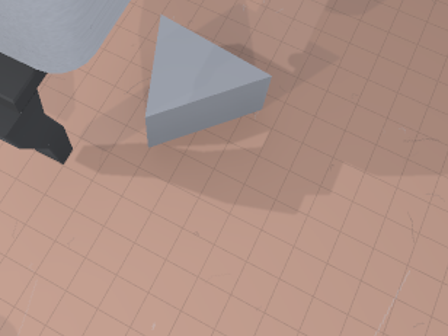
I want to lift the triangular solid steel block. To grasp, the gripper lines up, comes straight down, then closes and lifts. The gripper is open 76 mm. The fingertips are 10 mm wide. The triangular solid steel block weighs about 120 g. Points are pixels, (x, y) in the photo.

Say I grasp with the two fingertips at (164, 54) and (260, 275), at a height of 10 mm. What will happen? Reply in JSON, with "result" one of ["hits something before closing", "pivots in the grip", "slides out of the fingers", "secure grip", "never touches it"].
{"result": "hits something before closing"}
